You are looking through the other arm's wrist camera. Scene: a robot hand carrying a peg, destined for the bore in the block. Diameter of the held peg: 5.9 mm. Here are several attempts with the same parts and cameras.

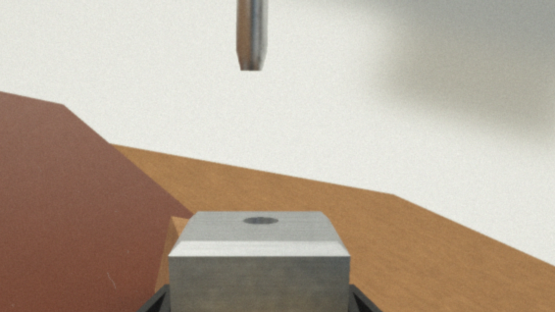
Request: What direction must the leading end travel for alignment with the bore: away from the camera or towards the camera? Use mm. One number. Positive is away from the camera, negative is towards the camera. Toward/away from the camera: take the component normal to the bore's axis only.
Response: 0.7
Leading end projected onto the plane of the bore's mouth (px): (251,221)

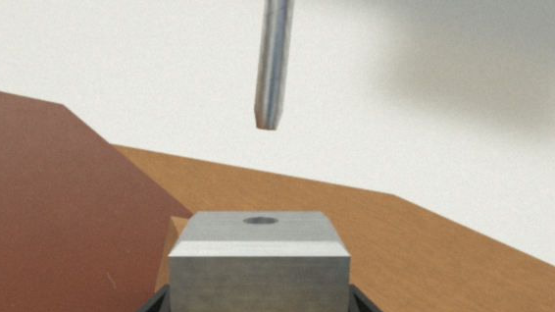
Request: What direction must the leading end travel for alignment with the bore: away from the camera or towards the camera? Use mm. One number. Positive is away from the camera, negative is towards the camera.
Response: -2.4
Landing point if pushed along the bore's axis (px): (266,218)
